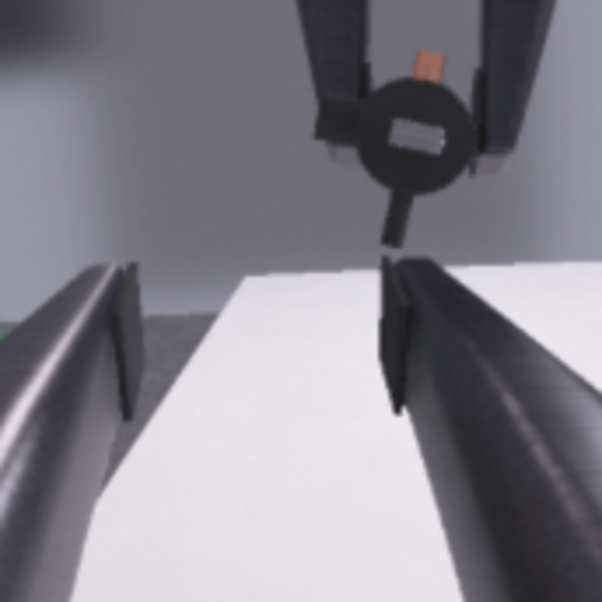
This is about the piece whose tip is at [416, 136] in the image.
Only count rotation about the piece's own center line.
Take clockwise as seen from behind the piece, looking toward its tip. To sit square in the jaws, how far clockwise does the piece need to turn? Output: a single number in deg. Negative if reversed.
10

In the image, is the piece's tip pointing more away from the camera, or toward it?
toward
